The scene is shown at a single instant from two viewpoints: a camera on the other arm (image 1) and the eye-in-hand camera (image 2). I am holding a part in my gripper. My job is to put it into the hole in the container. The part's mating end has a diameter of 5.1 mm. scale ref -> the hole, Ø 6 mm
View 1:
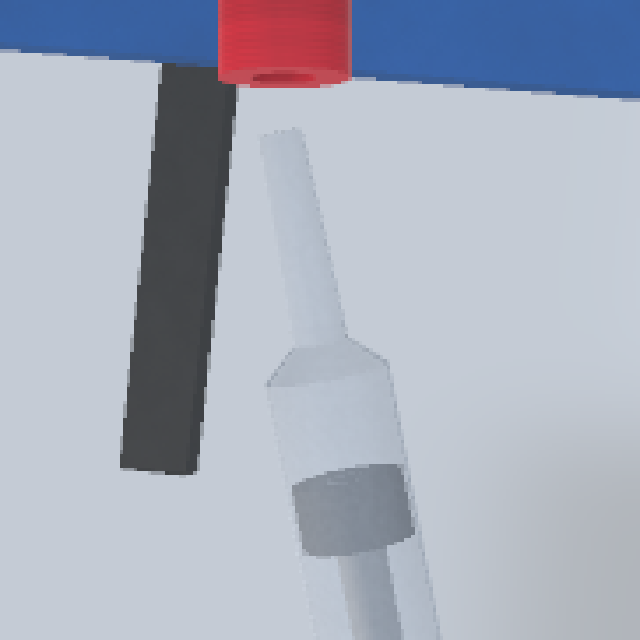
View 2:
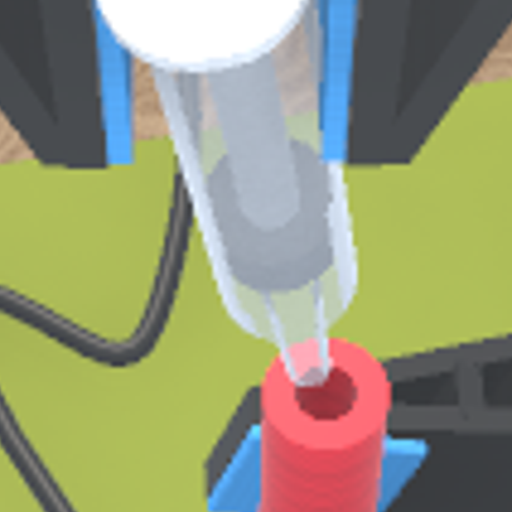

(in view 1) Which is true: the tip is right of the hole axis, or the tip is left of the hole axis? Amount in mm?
0 mm

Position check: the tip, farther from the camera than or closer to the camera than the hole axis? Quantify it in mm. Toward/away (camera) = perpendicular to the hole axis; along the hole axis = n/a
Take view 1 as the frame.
farther, 2 mm

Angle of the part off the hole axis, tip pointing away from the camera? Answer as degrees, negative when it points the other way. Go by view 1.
-7

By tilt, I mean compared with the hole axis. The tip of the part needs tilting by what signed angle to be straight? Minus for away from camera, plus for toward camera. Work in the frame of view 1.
-7°

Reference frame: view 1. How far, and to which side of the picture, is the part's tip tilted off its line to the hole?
11° to the left

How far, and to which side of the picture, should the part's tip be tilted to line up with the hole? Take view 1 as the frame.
11° to the right
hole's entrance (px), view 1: (284, 78)
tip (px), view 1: (280, 131)
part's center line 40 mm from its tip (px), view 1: (361, 554)
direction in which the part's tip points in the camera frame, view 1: [-0.19, -0.98, -0.10]
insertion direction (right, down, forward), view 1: [0.00, -1.00, 0.02]
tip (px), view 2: (308, 365)
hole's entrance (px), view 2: (325, 393)
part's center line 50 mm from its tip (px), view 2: (256, 138)
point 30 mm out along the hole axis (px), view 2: (337, 210)
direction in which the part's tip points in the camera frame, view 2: [0.11, 0.13, 0.99]
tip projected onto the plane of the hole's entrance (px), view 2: (307, 390)
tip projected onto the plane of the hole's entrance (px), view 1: (280, 81)
